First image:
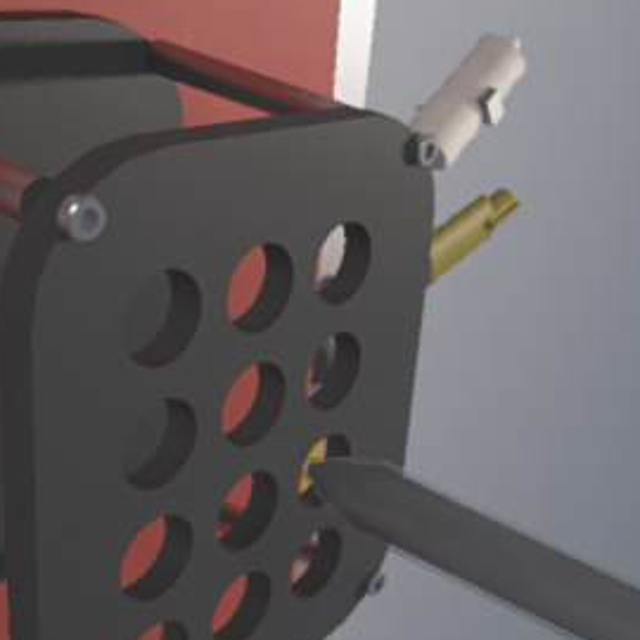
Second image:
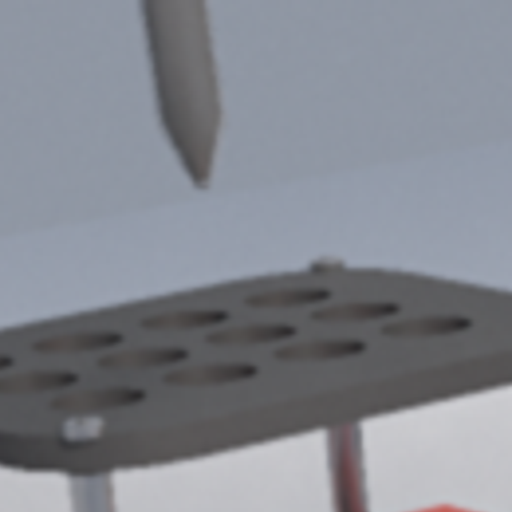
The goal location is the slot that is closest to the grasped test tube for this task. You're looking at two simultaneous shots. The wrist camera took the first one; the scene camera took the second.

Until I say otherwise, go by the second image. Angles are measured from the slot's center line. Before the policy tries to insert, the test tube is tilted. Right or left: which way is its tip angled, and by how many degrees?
Right, 3 degrees
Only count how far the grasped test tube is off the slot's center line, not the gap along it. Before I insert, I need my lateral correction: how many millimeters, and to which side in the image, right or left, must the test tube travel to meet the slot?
4.0 mm, left
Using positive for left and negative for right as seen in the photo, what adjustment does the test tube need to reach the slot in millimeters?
+4.0 mm
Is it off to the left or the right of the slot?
right
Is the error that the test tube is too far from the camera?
No
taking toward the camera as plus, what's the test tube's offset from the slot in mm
+2.4 mm
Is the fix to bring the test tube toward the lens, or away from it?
Away from the lens, 2.4 mm.
